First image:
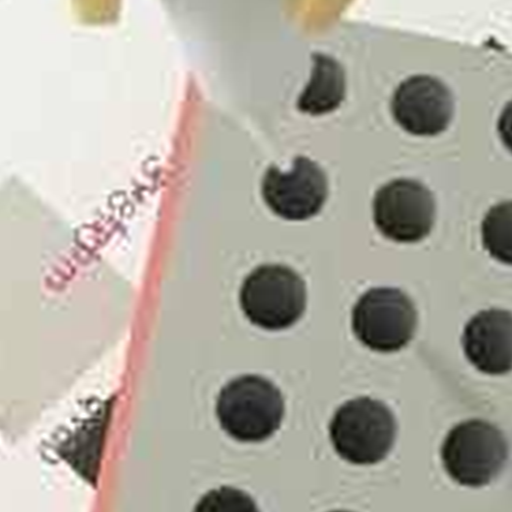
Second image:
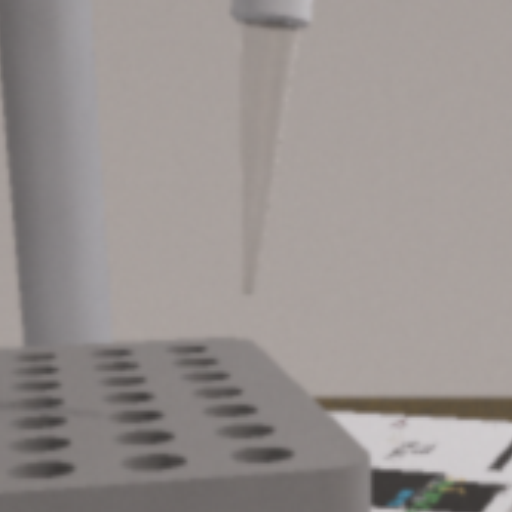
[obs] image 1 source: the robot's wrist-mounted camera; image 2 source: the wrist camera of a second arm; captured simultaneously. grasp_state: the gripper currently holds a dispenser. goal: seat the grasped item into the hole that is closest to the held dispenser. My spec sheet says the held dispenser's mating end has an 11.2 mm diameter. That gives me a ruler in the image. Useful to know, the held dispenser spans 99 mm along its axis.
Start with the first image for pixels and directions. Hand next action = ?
Swing the dispenser's top 7 degrees right, pivoting on its leading end. Move the dispenser 3.0 mm right and 3.0 mm up in the image. Then guide it straight in.
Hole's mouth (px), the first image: [295, 188]
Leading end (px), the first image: [285, 165]
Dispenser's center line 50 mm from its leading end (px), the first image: [252, 61]
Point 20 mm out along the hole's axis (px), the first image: [301, 157]
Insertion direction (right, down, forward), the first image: [0.04, 0.23, 0.97]
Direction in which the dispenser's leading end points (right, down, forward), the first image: [0.16, 0.23, 0.96]
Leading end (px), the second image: [248, 292]
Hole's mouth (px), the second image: [244, 431]
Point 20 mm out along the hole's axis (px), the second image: [240, 329]
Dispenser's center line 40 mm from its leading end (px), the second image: [265, 76]
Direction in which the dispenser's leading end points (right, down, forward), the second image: [-0.10, 0.97, 0.24]
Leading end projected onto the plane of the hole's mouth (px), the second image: [253, 426]
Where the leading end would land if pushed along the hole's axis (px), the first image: [278, 205]
